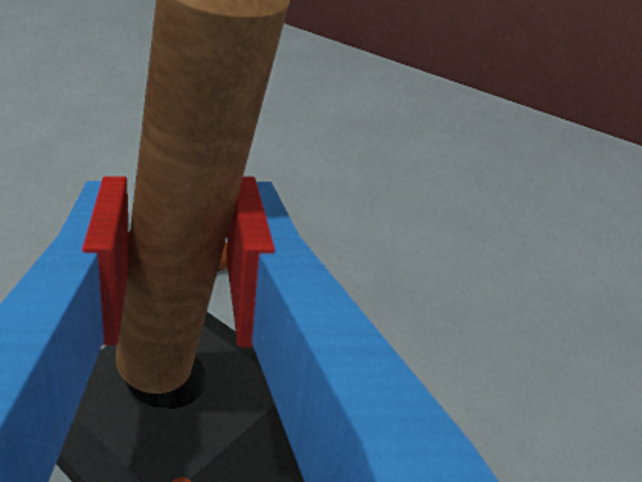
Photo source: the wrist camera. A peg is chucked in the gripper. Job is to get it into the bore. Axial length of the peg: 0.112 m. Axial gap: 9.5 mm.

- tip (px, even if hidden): (153, 364)
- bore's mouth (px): (166, 375)
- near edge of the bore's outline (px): (164, 408)
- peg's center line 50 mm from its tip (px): (176, 242)
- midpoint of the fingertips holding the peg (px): (178, 220)
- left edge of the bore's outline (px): (125, 372)
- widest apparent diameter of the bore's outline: 82 px
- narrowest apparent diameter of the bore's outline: 62 px
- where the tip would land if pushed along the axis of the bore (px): (152, 385)
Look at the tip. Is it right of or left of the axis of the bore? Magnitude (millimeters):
left, 4.2 mm
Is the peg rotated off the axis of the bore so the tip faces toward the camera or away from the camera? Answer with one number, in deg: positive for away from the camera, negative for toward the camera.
+7
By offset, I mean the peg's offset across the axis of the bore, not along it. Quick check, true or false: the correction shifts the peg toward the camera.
False
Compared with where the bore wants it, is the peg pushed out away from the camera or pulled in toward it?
Pulled in
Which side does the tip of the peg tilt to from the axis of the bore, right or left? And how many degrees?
left, 4 degrees
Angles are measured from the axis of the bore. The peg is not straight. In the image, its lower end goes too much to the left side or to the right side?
left
